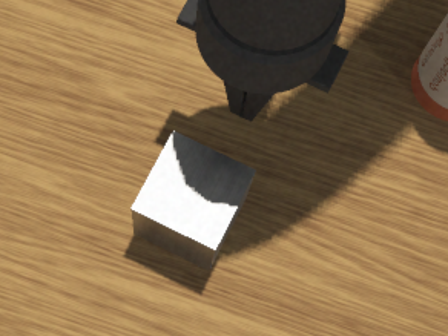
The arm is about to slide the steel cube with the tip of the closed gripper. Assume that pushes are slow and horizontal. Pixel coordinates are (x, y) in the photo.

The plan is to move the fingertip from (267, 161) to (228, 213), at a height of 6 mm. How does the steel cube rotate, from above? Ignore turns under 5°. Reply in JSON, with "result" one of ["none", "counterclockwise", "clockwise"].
{"result": "clockwise"}
